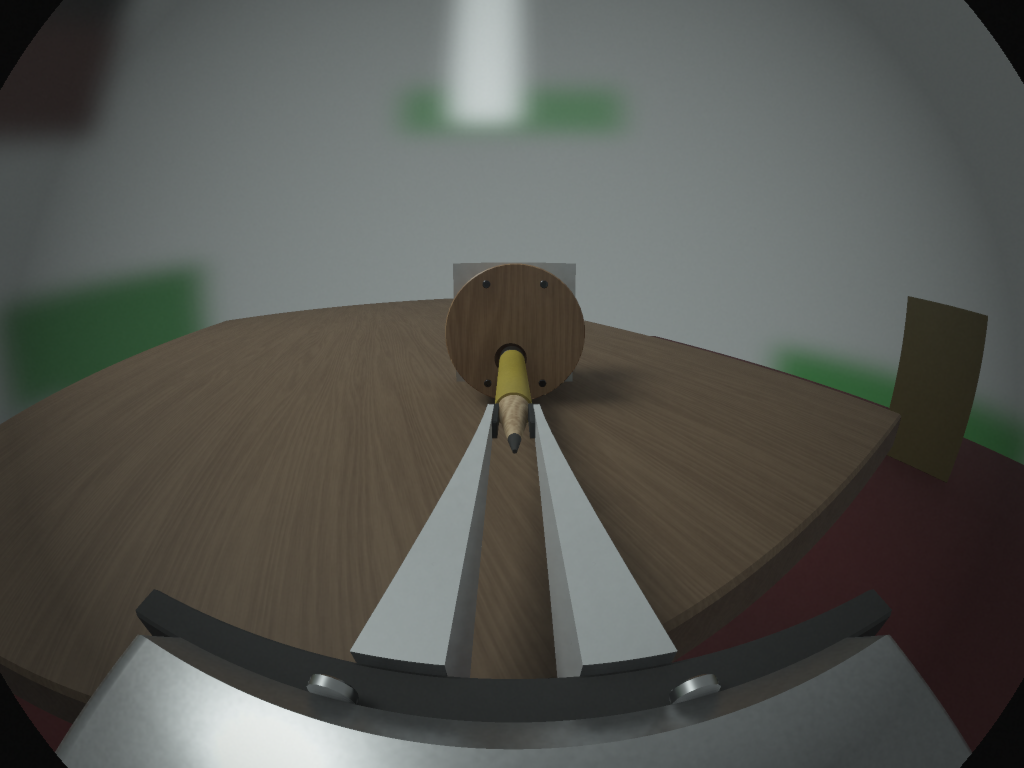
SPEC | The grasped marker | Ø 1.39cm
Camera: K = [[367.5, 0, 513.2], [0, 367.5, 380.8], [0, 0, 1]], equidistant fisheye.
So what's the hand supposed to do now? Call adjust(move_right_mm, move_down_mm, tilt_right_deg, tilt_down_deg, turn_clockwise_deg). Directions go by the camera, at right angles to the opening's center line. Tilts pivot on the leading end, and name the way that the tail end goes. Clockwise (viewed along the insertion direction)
adjust(-0.7, 1.0, 0, 0, 0)
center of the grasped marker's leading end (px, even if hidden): (511, 357)
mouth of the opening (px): (510, 359)
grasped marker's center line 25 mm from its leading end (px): (512, 368)
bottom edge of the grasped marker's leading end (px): (511, 367)
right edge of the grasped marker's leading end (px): (522, 357)
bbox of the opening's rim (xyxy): [494, 343, 526, 374]
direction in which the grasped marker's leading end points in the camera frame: [-0.01, -0.29, 0.96]
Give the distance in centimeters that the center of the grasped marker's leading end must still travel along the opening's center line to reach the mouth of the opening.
Unclear from nearly end-on: probably 0.00 to 1.00 cm. A look from the side would settle it.
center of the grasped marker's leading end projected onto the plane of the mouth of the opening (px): (511, 357)
